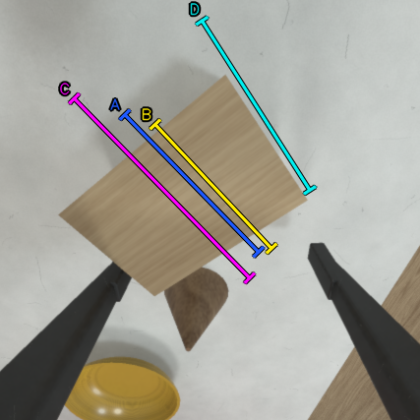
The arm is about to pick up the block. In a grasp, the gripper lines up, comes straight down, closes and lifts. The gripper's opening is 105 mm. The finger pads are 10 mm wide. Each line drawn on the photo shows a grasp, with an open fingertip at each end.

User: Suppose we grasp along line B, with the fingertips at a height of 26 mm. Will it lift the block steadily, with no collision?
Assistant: Yes
